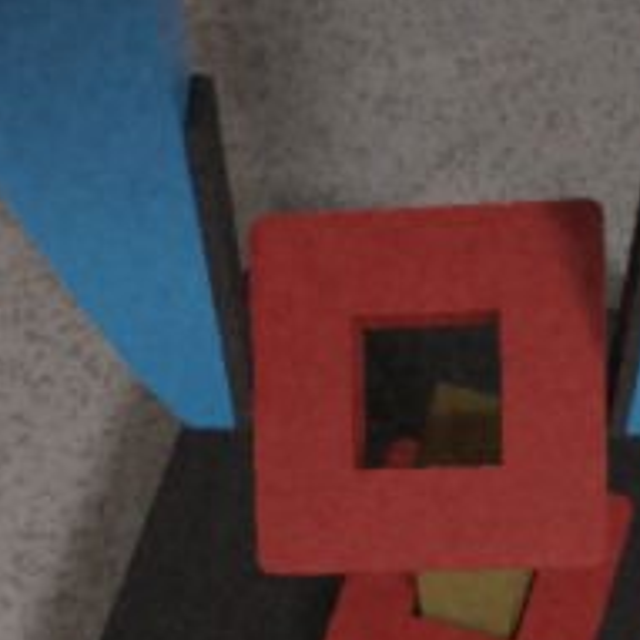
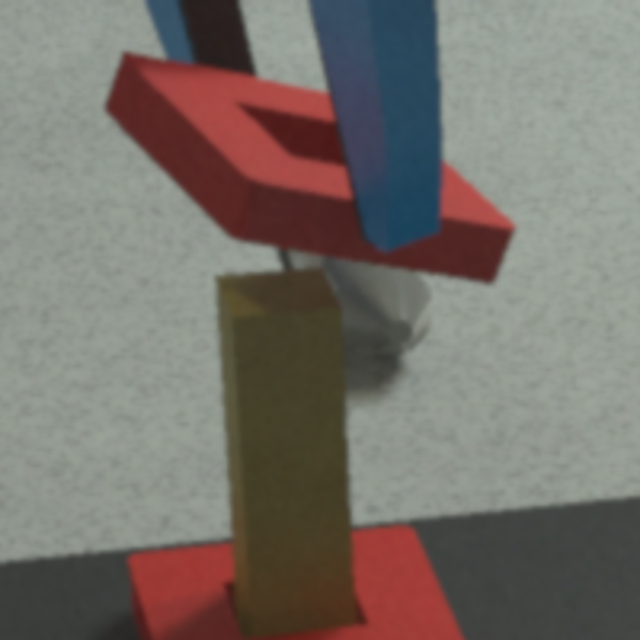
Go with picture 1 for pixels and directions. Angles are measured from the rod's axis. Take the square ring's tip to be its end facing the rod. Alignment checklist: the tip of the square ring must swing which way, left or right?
left

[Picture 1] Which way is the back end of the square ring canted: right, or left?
It's canted left.

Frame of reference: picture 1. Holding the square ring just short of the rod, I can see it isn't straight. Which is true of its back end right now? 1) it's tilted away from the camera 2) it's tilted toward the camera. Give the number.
2

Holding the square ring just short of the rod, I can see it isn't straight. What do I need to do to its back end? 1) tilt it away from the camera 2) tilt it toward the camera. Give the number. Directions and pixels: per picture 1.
1

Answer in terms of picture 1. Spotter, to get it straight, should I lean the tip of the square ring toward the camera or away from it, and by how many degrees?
Toward the camera, 21°

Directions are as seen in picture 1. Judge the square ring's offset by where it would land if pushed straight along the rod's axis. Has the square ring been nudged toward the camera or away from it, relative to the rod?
Toward it

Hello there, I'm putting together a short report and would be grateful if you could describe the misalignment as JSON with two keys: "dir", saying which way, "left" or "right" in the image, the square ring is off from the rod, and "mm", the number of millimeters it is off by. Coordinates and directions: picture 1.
{"dir": "left", "mm": 3}

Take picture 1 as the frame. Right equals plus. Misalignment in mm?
-3 mm

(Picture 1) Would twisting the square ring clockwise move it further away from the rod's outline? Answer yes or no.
No
